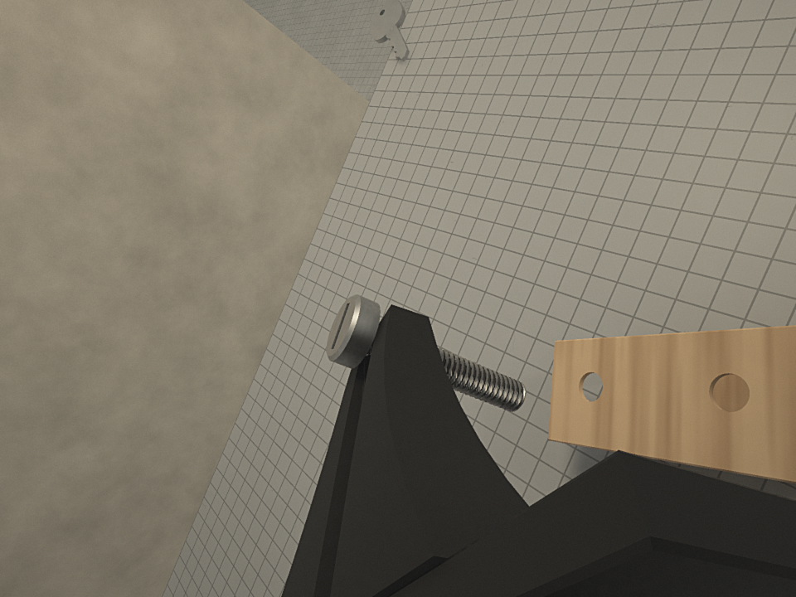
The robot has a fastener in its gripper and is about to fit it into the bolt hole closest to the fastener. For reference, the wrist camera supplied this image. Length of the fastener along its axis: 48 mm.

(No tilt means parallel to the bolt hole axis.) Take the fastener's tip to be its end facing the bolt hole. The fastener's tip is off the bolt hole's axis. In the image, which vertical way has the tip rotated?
Down
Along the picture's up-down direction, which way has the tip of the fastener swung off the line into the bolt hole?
Downward
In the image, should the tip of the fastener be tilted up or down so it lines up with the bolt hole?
up
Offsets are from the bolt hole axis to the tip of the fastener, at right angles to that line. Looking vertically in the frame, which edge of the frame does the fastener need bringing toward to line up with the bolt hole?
The top edge
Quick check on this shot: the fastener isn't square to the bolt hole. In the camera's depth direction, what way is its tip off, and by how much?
Toward the camera, 4°
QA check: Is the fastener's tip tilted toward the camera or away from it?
The tip is tilted 4° toward the camera.
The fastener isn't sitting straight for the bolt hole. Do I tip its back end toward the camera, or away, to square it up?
Toward
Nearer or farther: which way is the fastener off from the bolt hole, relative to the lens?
Nearer
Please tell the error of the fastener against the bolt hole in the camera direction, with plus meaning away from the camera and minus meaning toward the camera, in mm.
-5.5 mm
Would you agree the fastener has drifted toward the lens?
Yes
